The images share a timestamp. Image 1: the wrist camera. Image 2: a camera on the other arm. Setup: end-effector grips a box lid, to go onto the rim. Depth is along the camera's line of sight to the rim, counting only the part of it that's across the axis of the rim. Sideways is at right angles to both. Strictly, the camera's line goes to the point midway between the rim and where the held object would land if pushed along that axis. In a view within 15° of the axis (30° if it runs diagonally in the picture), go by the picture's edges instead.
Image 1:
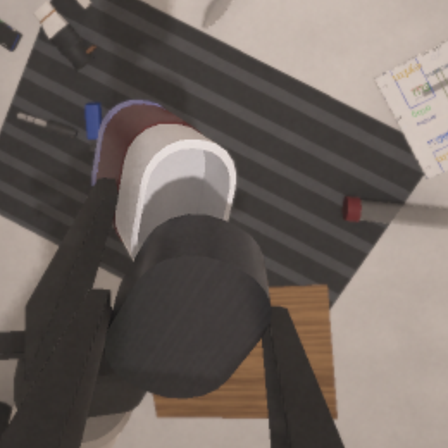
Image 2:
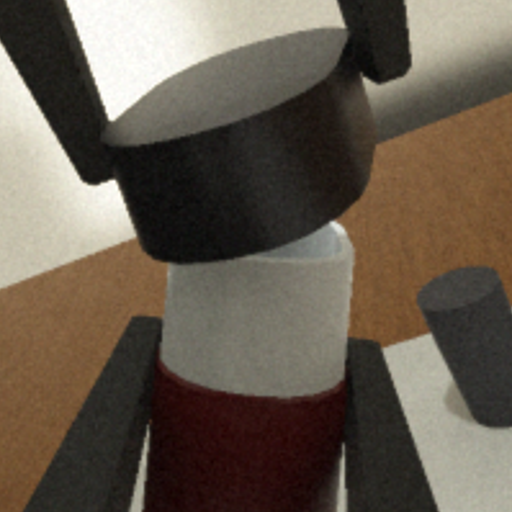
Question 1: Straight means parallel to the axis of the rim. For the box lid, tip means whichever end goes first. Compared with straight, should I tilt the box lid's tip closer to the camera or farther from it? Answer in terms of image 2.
Closer to the camera.
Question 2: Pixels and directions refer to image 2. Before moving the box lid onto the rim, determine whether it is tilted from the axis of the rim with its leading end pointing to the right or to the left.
right
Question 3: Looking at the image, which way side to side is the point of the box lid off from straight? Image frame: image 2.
Right
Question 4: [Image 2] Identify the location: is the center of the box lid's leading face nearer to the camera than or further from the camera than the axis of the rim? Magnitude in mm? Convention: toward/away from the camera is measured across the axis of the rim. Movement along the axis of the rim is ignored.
17.9 mm nearer
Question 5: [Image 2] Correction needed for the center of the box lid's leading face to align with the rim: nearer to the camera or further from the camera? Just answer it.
further
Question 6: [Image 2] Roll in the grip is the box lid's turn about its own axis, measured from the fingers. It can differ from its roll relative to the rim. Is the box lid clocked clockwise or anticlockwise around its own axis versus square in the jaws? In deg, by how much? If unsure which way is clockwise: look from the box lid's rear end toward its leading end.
23° clockwise
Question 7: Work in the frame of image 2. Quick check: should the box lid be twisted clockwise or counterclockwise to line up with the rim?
counterclockwise
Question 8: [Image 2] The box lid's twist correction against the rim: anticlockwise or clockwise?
The twist correction is anticlockwise.
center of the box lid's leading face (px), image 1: (188, 284)
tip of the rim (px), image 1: (184, 212)
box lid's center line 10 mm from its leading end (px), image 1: (186, 310)
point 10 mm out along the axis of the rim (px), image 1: (197, 226)
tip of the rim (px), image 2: (263, 229)
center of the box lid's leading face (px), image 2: (266, 177)
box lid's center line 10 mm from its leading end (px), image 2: (247, 122)
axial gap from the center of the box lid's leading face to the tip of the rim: 12.1 mm
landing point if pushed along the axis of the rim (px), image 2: (260, 251)
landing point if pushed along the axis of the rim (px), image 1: (174, 264)
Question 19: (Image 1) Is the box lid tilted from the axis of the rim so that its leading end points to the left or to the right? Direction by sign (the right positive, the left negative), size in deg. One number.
26
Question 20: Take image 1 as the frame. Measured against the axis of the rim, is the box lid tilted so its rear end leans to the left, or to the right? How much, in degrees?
26° left
